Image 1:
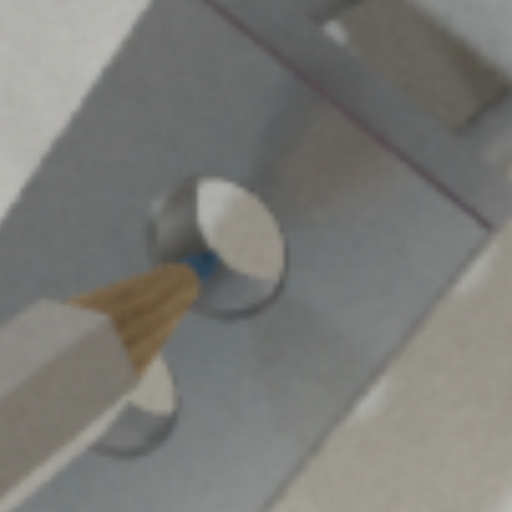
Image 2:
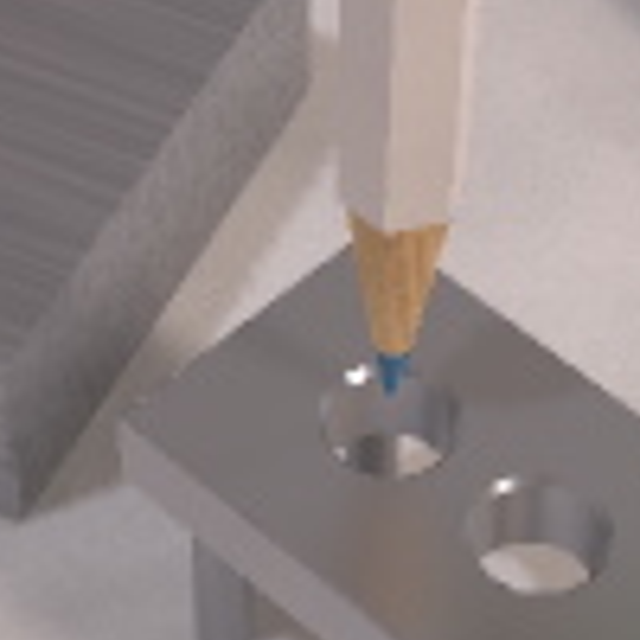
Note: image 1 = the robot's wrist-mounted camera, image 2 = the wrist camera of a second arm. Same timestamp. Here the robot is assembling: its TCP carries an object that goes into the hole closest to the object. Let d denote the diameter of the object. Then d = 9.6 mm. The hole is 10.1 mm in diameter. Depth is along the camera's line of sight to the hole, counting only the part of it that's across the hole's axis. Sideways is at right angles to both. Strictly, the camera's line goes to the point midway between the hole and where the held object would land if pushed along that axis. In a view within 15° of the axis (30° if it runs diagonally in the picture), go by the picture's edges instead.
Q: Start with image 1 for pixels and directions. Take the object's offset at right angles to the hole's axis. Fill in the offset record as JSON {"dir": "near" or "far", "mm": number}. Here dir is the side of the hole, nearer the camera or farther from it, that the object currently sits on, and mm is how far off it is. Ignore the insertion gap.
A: {"dir": "near", "mm": 0.9}
